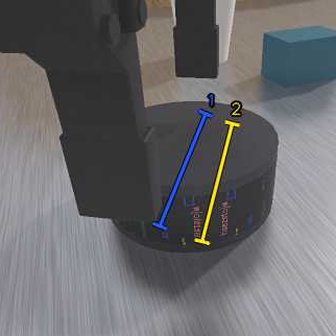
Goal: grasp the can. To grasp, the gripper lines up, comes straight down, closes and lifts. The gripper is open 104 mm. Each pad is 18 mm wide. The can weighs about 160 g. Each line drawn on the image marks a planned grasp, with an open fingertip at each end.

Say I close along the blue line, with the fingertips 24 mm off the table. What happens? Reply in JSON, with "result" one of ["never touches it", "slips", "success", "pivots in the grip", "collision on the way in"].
{"result": "success"}
